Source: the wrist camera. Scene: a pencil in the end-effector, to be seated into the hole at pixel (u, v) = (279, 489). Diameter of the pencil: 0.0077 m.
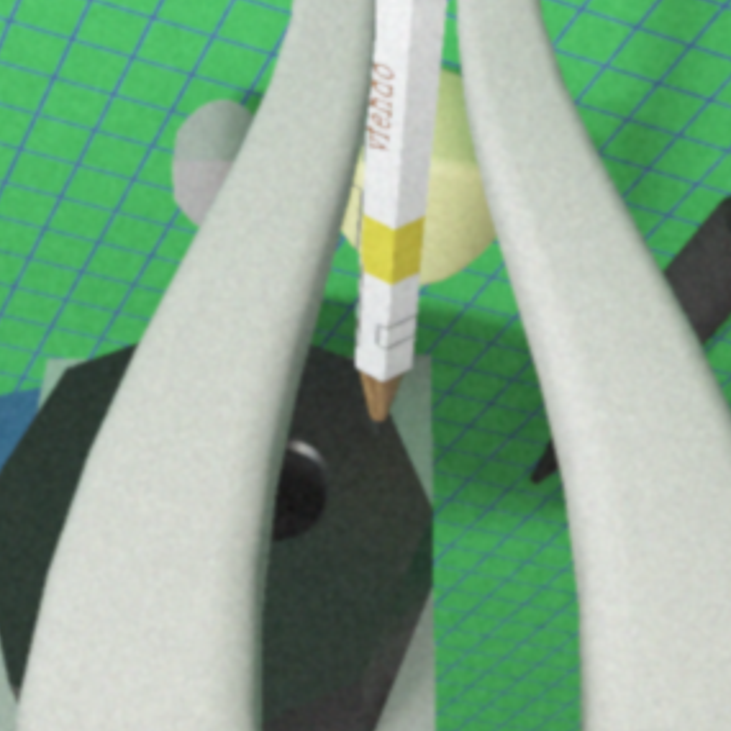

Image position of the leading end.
(377, 431)

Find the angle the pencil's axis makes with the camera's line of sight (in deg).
29.3°

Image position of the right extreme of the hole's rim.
(326, 483)

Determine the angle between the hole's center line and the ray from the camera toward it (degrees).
27.8°

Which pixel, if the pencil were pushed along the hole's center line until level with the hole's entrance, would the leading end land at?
(382, 533)

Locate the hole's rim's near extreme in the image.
(282, 534)

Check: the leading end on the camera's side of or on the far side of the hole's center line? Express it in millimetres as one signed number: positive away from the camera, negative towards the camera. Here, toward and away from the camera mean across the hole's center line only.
-8.5

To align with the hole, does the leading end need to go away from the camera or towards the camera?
away

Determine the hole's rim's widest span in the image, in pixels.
96 px

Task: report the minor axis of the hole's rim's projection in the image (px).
87 px

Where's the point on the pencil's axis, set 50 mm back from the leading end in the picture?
(395, 192)
